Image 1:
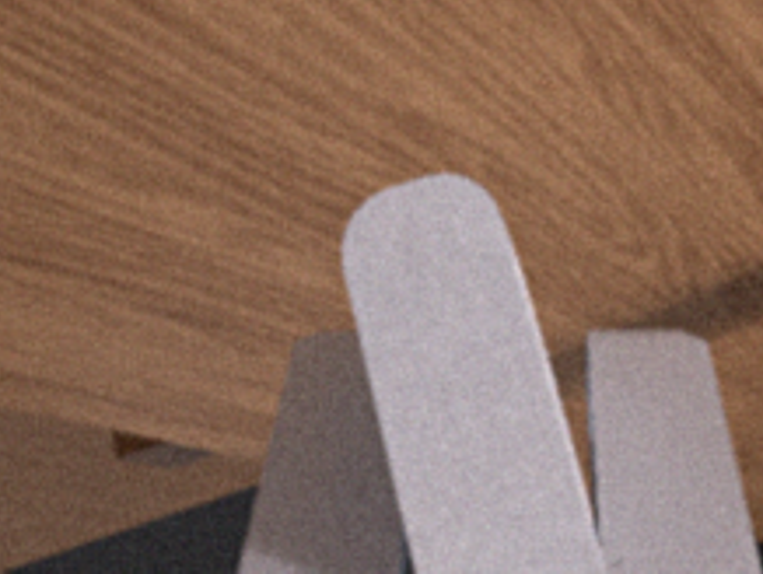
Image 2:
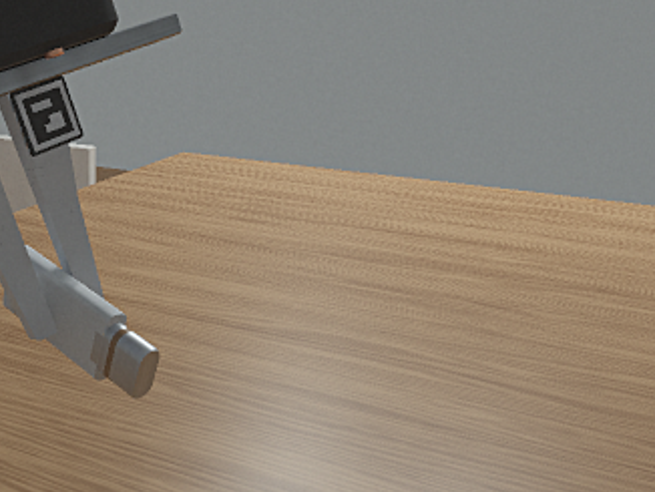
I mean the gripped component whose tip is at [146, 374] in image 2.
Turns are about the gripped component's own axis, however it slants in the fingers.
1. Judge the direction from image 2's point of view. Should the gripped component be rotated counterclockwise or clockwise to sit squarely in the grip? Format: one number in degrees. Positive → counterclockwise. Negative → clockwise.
17
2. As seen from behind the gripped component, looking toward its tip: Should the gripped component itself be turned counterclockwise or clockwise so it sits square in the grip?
clockwise
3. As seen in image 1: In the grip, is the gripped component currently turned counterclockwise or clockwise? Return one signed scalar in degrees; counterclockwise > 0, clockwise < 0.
17
